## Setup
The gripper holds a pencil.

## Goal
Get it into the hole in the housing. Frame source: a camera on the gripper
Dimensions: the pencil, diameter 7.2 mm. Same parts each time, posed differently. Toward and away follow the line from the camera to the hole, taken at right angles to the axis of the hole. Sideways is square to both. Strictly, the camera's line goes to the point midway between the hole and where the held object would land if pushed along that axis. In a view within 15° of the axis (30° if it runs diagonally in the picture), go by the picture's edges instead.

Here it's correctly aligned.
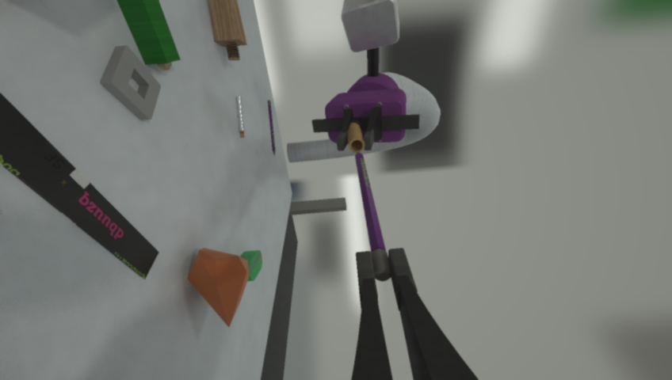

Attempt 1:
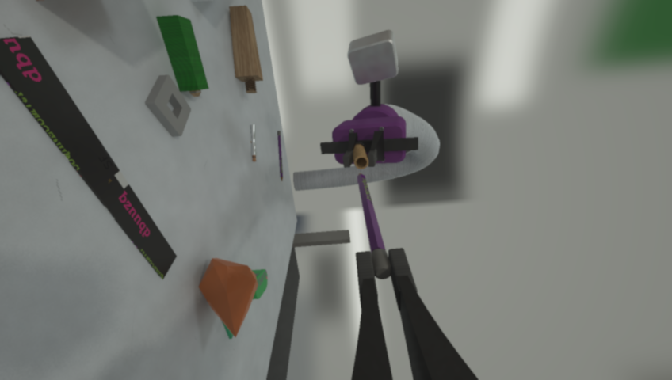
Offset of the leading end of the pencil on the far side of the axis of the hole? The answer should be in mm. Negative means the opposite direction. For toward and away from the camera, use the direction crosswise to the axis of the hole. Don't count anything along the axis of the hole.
0.8

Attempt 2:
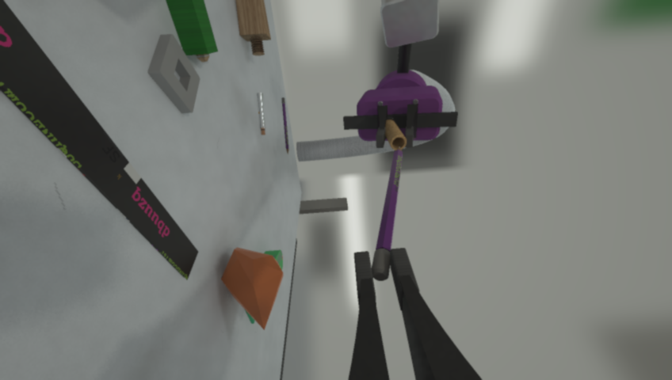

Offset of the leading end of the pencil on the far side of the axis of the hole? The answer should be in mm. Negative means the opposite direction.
-1.0

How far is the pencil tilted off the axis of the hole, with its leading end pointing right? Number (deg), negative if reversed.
14

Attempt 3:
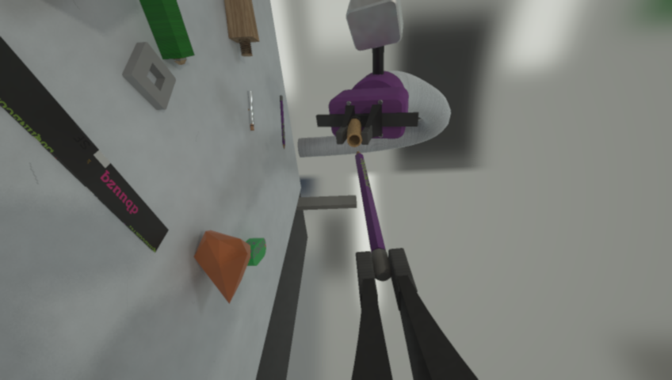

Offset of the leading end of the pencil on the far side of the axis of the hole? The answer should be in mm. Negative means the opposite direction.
-0.1

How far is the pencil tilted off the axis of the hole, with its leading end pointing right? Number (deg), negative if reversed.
-4

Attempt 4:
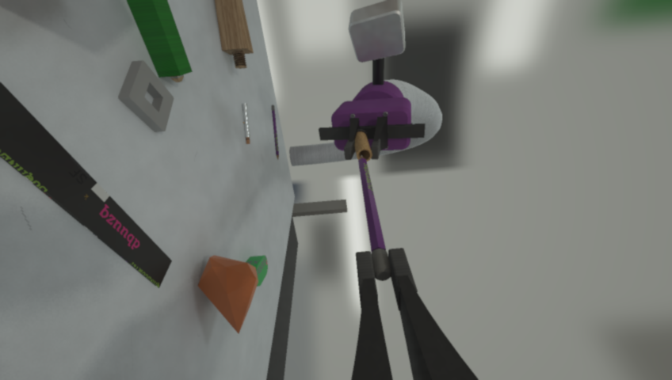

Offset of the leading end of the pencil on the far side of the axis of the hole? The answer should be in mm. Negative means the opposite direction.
-4.8

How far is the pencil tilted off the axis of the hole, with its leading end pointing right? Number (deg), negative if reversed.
1

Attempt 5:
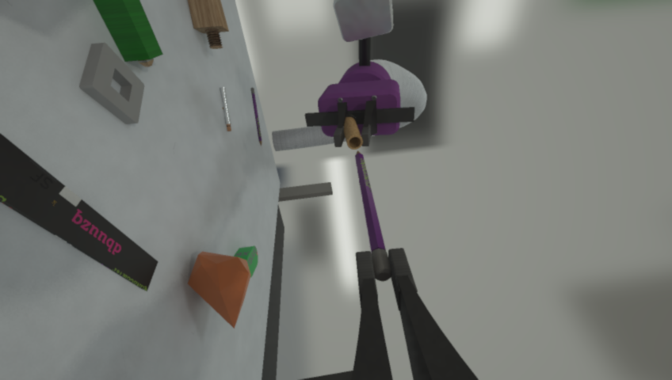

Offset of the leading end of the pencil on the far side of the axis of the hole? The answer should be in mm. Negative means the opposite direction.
2.9

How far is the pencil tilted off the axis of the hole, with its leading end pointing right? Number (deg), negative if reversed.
3

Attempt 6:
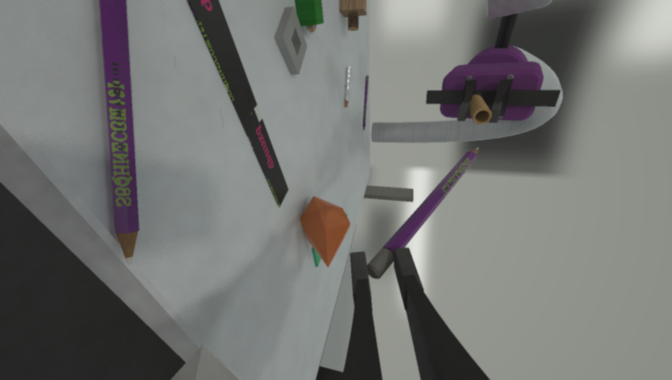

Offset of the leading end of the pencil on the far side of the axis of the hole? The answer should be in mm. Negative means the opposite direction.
0.5

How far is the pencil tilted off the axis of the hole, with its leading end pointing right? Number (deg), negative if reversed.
22

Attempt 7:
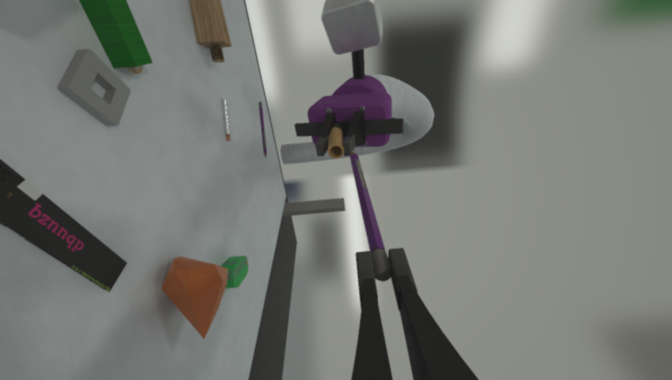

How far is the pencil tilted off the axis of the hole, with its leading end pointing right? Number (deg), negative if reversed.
-2
